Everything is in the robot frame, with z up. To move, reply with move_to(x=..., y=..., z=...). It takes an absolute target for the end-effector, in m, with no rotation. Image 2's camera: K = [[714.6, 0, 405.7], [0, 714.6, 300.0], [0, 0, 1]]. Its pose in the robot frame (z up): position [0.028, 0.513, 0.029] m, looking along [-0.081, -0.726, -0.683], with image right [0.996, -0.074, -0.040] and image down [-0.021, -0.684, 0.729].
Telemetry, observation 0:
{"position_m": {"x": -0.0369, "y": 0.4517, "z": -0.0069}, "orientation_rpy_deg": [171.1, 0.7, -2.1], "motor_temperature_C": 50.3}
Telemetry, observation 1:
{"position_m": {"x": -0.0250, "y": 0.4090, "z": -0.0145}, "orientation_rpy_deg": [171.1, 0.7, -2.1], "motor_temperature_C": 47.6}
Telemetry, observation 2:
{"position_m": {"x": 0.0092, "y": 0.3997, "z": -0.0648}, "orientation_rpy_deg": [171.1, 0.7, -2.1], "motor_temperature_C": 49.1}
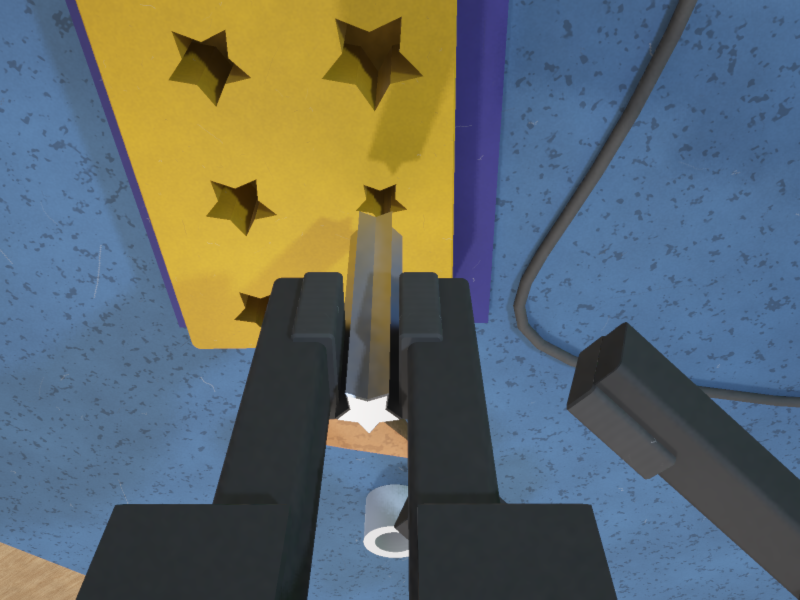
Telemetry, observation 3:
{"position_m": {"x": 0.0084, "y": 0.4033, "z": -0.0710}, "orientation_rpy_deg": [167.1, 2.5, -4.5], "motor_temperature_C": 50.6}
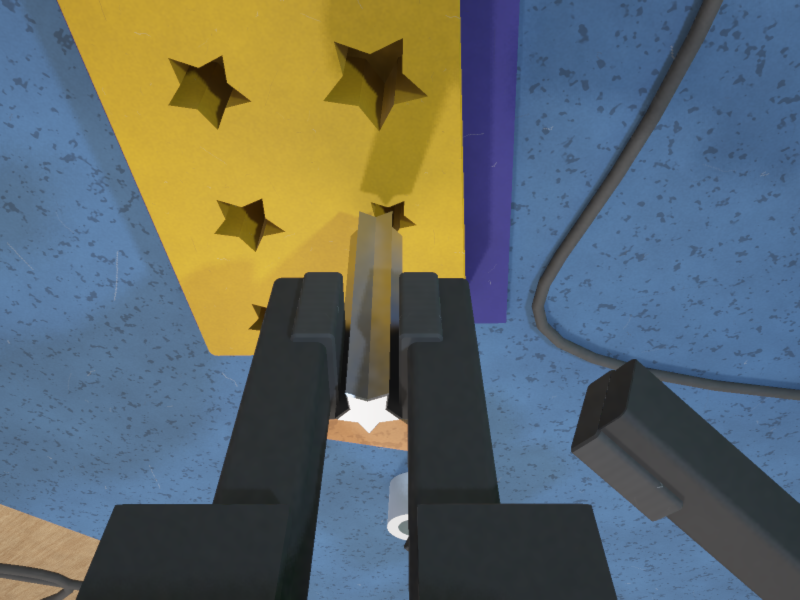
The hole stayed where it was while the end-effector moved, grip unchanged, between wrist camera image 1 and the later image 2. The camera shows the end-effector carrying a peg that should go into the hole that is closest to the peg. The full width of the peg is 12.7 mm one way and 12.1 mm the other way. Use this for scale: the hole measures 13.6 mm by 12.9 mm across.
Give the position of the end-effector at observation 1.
{"x": -0.0250, "y": 0.4090, "z": -0.0145}
